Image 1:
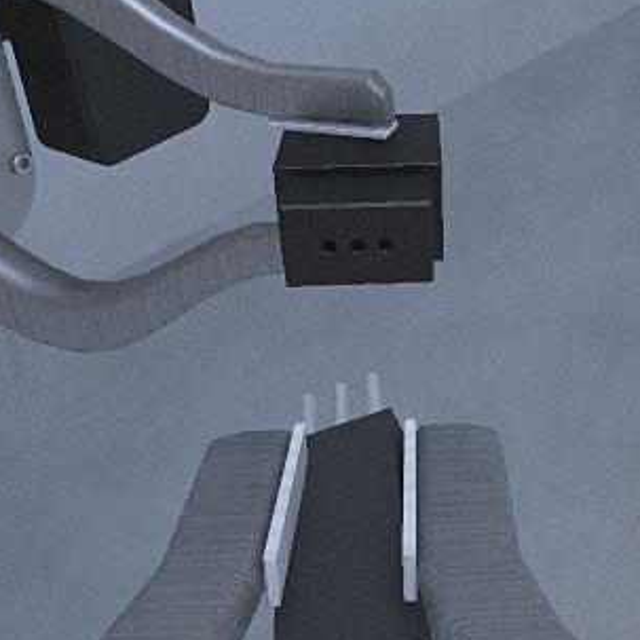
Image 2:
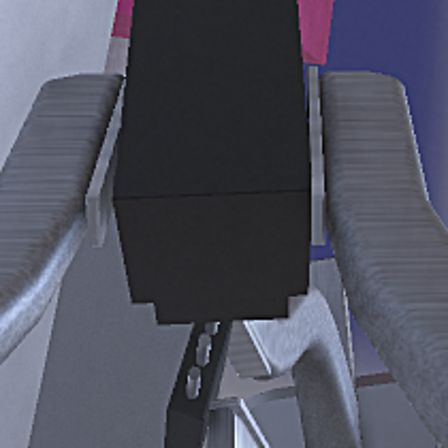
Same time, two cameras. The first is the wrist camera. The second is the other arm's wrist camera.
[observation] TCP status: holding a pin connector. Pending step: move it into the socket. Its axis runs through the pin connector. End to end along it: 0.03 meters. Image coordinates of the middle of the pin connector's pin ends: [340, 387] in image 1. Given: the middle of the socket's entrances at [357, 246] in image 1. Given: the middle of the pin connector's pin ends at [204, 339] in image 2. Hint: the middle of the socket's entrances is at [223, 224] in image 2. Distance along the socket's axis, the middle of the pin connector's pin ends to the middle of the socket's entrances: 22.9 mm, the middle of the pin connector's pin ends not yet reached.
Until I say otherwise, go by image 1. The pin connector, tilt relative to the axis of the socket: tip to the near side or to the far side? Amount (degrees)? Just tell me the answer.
near side, 4.8 degrees

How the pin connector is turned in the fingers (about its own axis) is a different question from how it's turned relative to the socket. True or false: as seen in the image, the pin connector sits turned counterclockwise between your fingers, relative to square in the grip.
True

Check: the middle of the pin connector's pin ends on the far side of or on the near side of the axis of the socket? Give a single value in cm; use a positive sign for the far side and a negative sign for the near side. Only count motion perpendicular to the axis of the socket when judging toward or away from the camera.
0.30

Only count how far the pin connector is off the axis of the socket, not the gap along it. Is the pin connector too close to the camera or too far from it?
Too far

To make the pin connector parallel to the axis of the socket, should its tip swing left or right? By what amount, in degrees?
right, 6.3 degrees

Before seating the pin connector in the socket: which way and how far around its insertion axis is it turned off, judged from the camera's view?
counterclockwise 17.5°

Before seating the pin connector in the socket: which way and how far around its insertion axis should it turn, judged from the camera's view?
clockwise 17.5°
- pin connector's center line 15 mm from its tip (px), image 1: [346, 511]
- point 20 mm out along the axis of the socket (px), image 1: [348, 347]
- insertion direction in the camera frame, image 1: [-0.04, -0.42, 0.91]
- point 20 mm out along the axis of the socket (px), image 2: [229, 318]
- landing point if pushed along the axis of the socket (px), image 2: [194, 233]
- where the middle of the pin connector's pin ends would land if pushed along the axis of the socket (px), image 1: [352, 266]
